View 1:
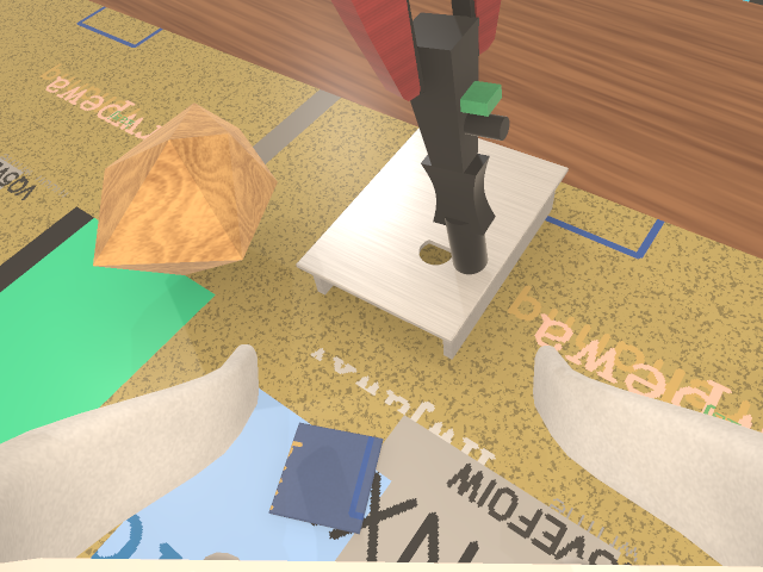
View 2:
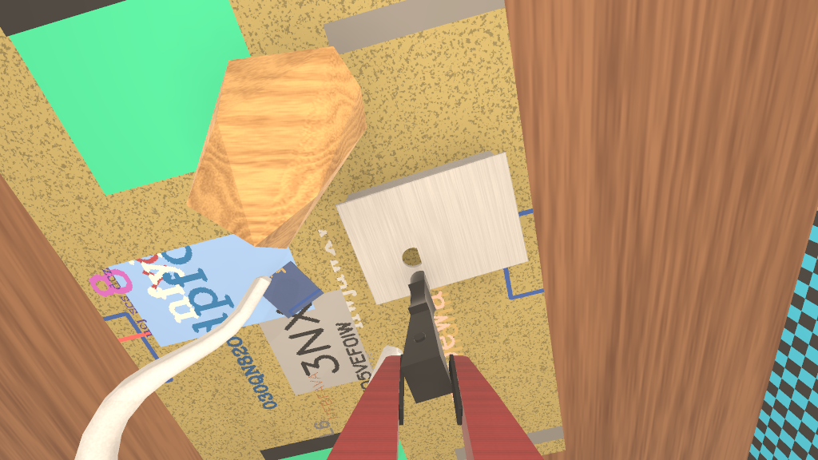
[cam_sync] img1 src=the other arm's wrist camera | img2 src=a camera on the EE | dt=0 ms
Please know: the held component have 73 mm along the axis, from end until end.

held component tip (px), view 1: (470, 261)
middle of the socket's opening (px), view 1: (436, 251)
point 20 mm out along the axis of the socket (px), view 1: (433, 206)
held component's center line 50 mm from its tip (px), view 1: (449, 122)
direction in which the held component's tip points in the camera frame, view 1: [0.21, 0.63, 0.75]
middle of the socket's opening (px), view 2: (413, 257)
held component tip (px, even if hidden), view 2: (420, 280)
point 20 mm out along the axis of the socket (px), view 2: (415, 279)
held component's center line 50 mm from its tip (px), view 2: (424, 338)
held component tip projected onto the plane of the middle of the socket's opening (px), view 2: (420, 278)
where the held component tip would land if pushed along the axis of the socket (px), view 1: (470, 265)
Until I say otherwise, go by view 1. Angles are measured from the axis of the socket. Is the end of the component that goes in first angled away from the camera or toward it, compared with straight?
toward
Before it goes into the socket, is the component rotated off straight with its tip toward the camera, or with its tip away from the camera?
It's rotated with its tip toward the camera.
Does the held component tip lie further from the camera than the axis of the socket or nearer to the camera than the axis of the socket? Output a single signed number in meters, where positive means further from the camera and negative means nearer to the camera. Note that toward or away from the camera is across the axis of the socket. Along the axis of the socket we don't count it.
-0.0059
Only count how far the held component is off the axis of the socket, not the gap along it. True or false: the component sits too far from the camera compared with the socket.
False
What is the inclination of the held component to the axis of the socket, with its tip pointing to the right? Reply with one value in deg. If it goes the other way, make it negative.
+6
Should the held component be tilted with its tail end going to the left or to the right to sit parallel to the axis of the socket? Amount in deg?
right, 6°
